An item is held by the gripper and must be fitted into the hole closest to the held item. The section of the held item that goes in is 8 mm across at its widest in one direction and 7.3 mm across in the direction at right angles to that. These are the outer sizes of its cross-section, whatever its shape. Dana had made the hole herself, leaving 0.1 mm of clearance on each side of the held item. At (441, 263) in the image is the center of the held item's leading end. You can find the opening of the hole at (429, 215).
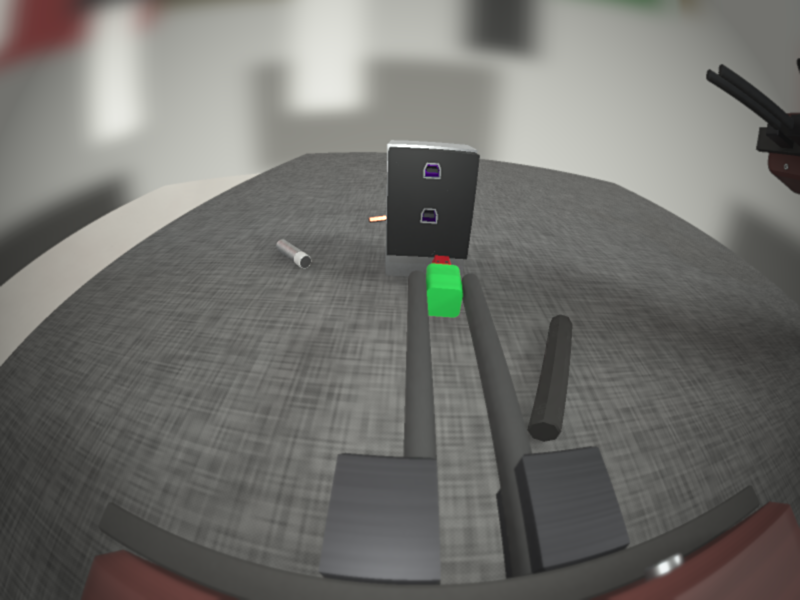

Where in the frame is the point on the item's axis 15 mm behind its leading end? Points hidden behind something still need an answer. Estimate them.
(442, 281)

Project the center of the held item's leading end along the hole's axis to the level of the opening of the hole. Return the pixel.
(432, 218)

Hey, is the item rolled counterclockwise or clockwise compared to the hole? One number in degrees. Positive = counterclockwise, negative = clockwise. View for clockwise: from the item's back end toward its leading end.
0

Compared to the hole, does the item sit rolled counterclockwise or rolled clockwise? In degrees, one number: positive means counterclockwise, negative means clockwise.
0

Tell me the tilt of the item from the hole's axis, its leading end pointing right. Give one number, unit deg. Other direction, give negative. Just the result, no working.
3

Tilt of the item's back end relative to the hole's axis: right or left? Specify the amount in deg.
3° left

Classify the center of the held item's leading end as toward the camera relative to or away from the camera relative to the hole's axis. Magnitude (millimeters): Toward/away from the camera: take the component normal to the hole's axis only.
2.2 mm away

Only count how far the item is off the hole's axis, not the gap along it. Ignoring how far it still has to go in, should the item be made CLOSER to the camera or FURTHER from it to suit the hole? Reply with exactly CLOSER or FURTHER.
CLOSER
